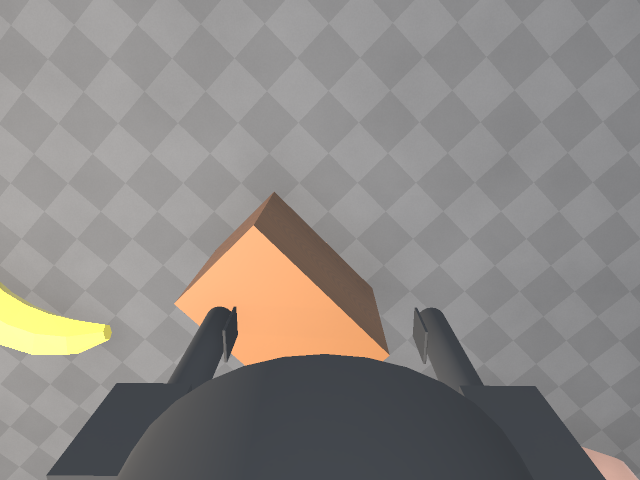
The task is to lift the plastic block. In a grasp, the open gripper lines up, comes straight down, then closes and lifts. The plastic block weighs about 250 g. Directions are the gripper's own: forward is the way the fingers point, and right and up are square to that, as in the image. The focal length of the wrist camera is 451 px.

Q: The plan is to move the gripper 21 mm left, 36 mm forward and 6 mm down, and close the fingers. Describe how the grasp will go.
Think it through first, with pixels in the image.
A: Open fingertips: (208, 298) and (354, 299)
Their height above the table: 39 mm
Way in: a finger hits the plastic block at (360, 327).
Answer: A finger hits the plastic block on the way in.
